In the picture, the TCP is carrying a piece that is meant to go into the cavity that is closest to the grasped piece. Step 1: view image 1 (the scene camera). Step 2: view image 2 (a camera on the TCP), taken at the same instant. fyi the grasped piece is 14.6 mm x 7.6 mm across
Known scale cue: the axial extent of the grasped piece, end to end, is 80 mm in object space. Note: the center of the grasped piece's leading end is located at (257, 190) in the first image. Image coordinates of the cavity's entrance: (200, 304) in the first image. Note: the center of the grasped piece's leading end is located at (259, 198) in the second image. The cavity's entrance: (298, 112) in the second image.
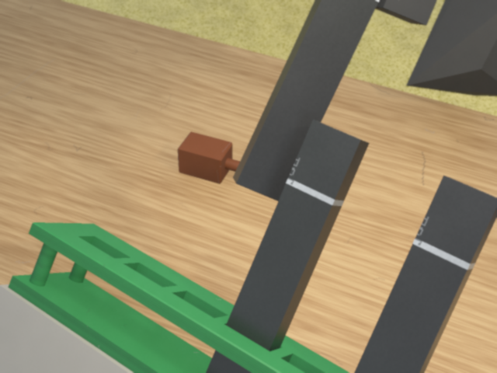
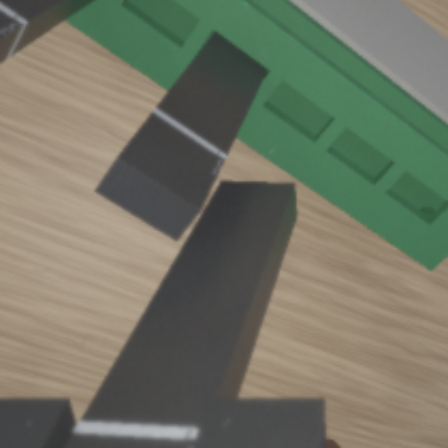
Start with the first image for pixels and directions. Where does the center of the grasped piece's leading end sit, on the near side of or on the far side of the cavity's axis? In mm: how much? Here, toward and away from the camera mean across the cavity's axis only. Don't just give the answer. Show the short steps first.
The first image: tip at (257, 190), cavity at (200, 304)
The second image: tip at (259, 198), cavity at (298, 112)
Let g be the gap along the axis, d the offset away from the first image's camera, and s the offset to the right in the first image
s ≈ 2.6 mm
In the first image it looks 35.9 mm out along the axis: 0.96 g + 0.29 d = 35.9
In the second image it looks 18.4 mm out along the axis: 0.42 g + 0.9 d + 0.09 s = 18.4
Solving: g = 36.4 mm, d = 3.2 mm
So: 3.2 mm to the far side

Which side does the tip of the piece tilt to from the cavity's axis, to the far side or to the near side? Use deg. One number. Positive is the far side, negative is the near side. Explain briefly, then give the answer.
If it were straight, the piece would be seen about 82° from end-on
It's seen about 80° from end-on
Its back end leans 82 - 80 = 2° to the near side, so its tip points to the far side
So: 2

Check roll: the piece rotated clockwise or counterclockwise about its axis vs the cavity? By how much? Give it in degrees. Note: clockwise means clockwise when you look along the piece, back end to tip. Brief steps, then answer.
Across its tip, its midline runs from (234, 180) to (279, 199)
Matched to the cavity, that would run from (237, 178) to (277, 201)
So it's rolled about 39° counterclockwise
So: 39 deg counterclockwise

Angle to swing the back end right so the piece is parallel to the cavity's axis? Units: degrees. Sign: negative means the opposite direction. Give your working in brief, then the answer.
Tip at (257, 190)
50 mm back along its center line: (333, 28)
If it were straight, that would be at (326, 25)
The difference has a component of 7.7 px right
At about 3.61 px/mm, that's 7.7 / 3.61 = 2.1 mm
Its back end leans asin(2.1 / 50) = 2° that way, so its tip points left
So: -2

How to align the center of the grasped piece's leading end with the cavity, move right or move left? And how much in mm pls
2.6 mm left

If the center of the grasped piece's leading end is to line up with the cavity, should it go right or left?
Left
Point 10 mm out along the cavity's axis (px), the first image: (213, 272)
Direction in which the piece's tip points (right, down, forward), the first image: [-0.42, 0.89, 0.17]
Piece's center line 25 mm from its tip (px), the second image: (227, 270)
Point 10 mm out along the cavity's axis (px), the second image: (293, 129)
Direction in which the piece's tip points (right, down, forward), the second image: [0.08, -0.49, 0.87]
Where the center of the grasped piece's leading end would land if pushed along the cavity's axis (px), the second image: (286, 121)
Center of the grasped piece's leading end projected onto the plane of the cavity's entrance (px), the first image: (209, 304)

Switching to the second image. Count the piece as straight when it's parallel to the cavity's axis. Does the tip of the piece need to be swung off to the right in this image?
No.

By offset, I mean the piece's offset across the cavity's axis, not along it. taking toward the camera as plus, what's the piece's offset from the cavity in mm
-3.3 mm

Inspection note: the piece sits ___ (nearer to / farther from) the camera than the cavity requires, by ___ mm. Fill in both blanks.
Farther from, 3.3 mm
